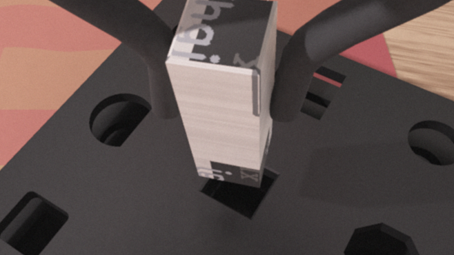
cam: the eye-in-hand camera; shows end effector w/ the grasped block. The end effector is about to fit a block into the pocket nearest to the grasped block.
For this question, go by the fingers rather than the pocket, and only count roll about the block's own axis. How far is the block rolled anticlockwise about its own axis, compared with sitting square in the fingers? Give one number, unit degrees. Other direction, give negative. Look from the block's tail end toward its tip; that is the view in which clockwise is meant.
-14
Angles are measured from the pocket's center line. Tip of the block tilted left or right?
Right
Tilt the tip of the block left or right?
Left
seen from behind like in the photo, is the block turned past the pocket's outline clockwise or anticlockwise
anticlockwise
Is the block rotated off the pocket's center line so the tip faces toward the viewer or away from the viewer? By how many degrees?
Away, 6 degrees
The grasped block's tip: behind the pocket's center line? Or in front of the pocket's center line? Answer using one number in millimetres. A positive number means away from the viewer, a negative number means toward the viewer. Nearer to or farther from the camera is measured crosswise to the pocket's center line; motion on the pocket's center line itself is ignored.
-4.1
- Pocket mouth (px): (239, 181)
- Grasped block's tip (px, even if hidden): (235, 155)
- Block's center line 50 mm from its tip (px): (223, 38)
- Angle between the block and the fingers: 9 degrees
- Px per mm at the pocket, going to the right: 3.1
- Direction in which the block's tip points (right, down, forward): [0.14, 0.44, 0.89]
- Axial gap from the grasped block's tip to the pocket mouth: 23.1 mm
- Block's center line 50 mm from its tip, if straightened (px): (247, 17)
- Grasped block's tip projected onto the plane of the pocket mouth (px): (232, 192)
